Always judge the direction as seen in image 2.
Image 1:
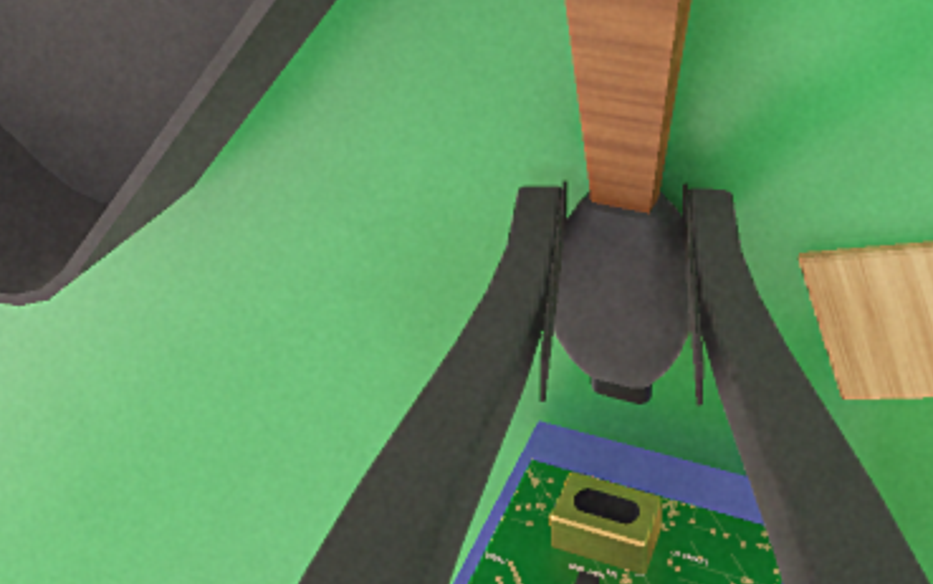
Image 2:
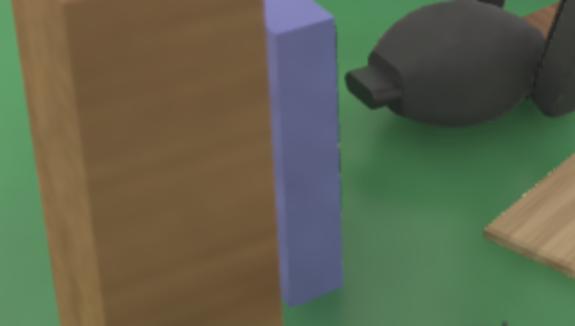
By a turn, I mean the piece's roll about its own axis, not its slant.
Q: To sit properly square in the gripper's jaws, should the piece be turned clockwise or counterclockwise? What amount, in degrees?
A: clockwise, 18°
